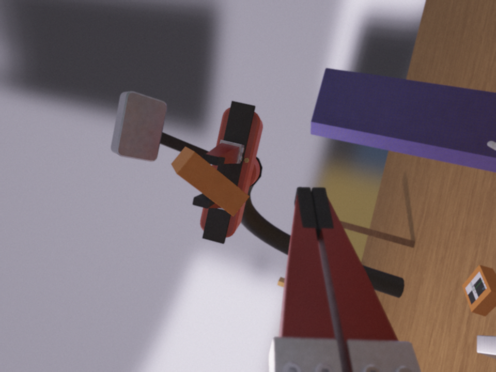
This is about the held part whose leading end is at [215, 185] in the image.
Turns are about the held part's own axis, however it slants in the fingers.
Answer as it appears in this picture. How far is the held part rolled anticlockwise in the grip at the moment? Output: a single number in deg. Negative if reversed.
-27.4
